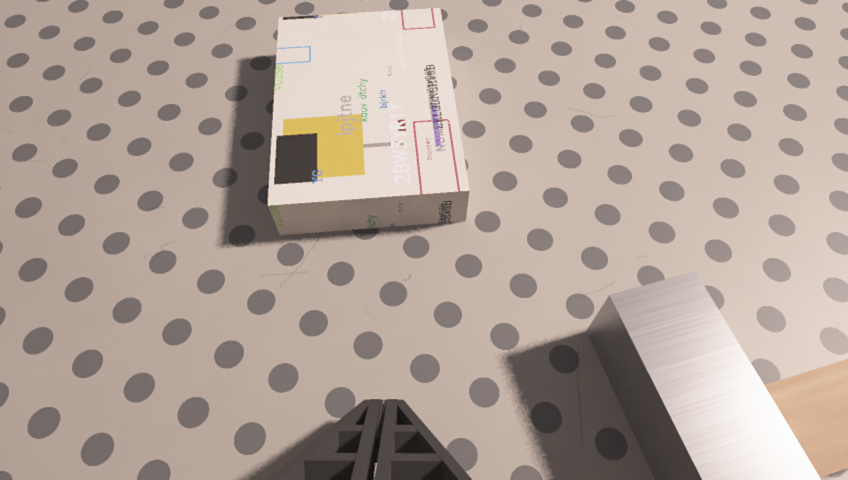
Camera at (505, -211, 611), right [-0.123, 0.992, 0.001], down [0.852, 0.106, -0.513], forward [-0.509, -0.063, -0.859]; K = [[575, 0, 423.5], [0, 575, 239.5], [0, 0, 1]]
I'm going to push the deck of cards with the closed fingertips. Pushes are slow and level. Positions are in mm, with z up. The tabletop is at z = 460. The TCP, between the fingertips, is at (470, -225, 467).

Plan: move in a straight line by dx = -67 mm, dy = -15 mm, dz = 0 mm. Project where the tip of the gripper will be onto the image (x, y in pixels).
(369, 186)

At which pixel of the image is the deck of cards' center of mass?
(366, 112)

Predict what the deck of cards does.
It slides along with almost no turn.
